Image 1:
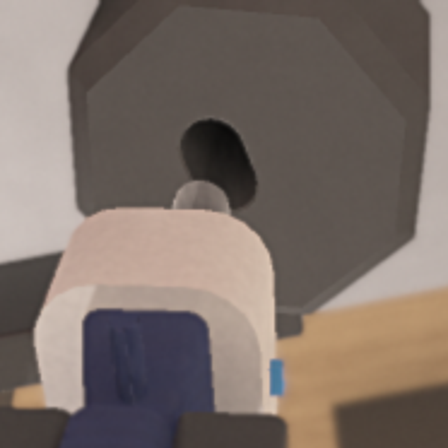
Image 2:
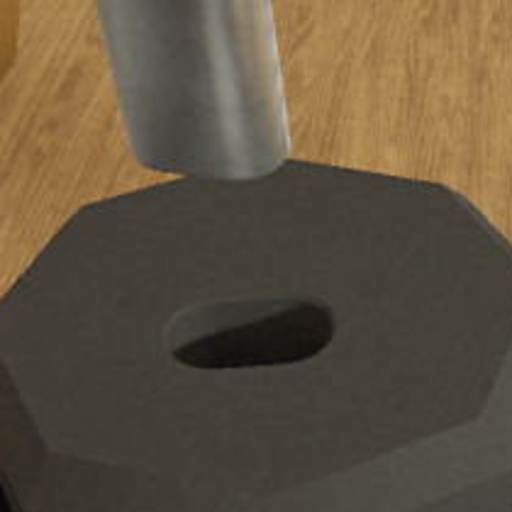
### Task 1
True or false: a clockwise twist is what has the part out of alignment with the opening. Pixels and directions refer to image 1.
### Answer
True
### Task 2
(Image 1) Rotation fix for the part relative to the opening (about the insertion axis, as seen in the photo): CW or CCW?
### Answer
CCW
